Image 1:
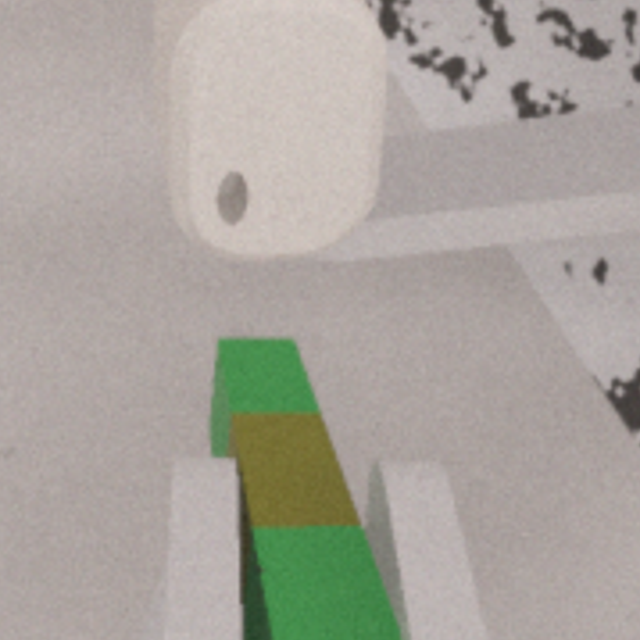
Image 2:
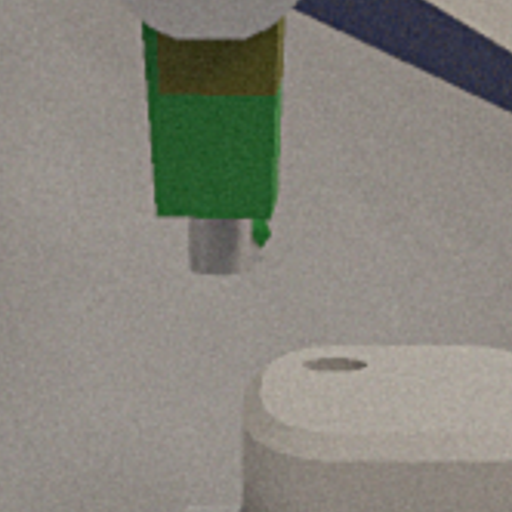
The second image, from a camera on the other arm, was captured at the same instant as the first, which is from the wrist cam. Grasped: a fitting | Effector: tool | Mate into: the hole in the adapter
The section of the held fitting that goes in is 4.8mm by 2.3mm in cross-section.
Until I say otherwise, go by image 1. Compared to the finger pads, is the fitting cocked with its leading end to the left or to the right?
left

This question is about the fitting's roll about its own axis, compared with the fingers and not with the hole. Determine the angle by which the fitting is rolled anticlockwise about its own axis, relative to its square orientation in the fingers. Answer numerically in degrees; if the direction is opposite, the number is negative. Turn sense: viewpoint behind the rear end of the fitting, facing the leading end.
-3

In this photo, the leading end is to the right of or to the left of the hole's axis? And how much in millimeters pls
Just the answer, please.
2 mm left

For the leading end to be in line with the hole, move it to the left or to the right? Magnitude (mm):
2 mm right

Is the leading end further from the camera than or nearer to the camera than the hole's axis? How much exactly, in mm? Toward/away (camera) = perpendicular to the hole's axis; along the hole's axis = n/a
9 mm further

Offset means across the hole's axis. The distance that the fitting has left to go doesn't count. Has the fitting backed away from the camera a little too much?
Yes

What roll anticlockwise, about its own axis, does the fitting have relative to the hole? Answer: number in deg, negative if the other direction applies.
-3
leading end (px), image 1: (241, 345)
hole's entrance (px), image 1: (232, 198)
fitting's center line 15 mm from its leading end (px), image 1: (271, 470)
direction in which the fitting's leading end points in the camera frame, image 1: [-0.13, -0.42, 0.90]
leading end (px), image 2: (219, 270)
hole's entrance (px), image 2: (334, 364)
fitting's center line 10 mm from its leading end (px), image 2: (217, 144)
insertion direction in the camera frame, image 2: [-0.01, 0.96, 0.28]
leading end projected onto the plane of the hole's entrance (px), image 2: (221, 364)
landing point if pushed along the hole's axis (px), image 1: (228, 290)
